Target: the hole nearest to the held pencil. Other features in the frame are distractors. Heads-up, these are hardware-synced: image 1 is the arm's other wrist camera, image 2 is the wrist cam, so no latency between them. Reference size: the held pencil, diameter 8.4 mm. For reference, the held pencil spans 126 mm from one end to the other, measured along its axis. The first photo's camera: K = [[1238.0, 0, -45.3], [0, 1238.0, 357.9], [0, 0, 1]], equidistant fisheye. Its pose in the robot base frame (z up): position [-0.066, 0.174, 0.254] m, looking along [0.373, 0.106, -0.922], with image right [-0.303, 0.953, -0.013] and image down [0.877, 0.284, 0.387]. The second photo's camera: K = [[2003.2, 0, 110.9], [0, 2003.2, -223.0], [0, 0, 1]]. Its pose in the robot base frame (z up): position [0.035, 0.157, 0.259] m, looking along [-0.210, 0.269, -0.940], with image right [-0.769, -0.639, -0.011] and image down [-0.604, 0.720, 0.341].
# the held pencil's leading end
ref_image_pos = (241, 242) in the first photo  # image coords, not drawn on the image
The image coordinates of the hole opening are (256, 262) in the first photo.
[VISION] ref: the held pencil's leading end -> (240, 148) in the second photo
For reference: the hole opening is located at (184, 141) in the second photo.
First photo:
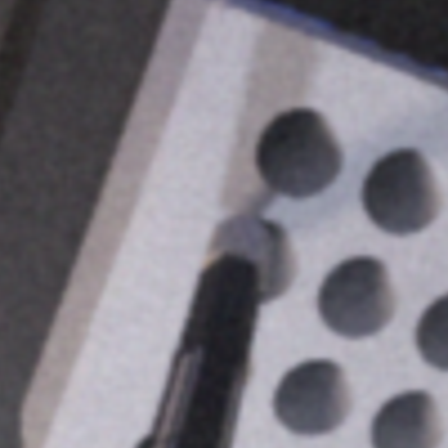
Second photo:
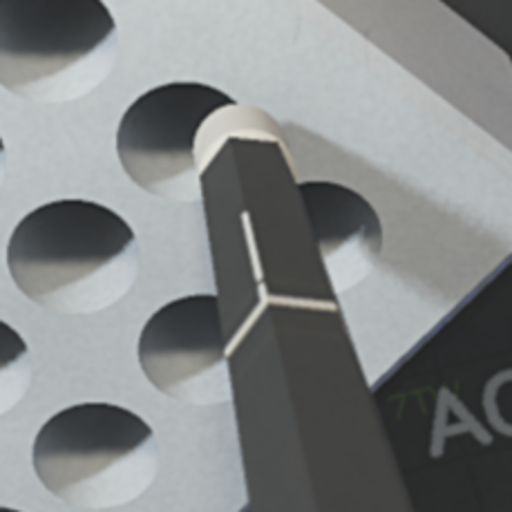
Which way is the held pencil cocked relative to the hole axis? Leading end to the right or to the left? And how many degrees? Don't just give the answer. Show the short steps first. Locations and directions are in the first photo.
Leading end at (241, 242)
30 mm back along its center line: (215, 347)
If it were straight, that would be at (295, 324)
The difference has a component of 75.3 px to the left
At about 8.77 px/mm, that's 75.3 / 8.77 = 8.6 mm
Its tail end leans asin(8.6 / 30) = 17° that way, so its leading end points to the right
Answer: right, 17°
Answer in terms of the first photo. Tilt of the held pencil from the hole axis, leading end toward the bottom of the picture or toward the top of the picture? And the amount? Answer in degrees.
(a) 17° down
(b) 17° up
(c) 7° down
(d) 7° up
d
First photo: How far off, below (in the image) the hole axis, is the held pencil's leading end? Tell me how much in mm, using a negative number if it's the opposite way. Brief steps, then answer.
Leading end at (241, 242), hole at (256, 262)
Gap along the axis ≈ 3.7 mm
Pushed straight in, it lands at (235, 233)
Its miss has a component of 28.3 px toward the top of the picture
Scale that way ≈ 7.06 px/mm
Offset = 28.3 / 7.06 = 4.0 mm
Answer: -4.0
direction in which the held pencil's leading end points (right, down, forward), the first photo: [0.30, -0.47, 0.83]
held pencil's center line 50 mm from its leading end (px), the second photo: (282, 316)
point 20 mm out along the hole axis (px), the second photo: (189, 265)
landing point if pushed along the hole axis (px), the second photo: (238, 128)
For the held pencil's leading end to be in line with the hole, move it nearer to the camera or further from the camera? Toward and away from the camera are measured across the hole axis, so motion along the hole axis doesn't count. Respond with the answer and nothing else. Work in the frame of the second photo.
further
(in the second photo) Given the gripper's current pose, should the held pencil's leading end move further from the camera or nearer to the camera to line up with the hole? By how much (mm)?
further, 1.1 mm
